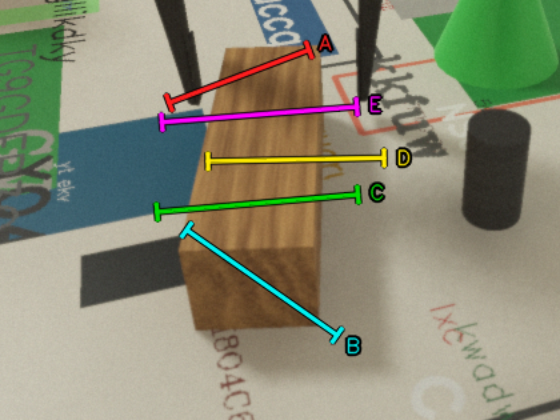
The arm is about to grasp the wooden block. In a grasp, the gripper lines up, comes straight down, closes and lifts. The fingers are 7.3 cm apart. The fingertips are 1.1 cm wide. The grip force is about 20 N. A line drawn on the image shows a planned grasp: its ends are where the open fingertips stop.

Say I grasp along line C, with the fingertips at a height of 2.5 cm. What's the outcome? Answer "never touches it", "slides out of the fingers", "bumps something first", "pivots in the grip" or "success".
success
